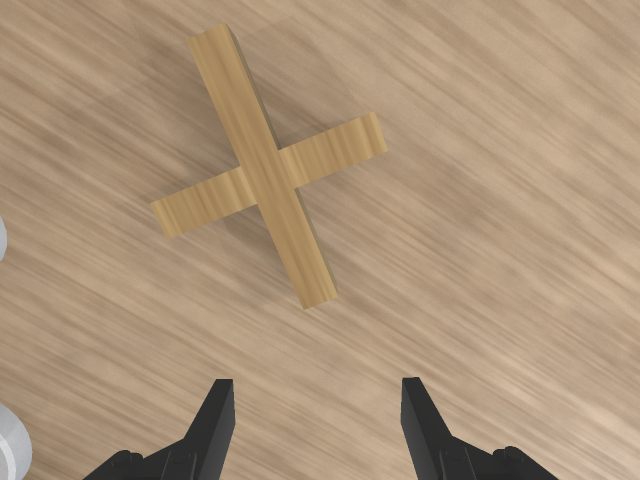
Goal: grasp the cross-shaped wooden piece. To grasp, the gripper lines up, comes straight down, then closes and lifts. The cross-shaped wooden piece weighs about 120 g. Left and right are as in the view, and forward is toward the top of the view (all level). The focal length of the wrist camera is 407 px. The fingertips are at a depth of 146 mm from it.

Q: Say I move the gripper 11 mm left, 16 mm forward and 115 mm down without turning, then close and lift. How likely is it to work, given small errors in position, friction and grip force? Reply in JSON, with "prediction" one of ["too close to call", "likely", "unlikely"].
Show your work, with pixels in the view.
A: Open fingertips: (251, 267) and (347, 266)
Their height above the table: 19 mm
Way in: clear.
The fingers overlap it by 11 mm from their tips.
Width at the pads: 29 mm
Once gripped, the pads press on it head-on.
Weight: about 120 g
Center of mass: (270, 175), 61 mm horizontally from the middle of where it's gripped
The pads can hold that.
Answer: {"prediction": "likely"}

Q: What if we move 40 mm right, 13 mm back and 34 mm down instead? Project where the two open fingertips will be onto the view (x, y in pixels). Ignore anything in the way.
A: (340, 380) and (473, 379)
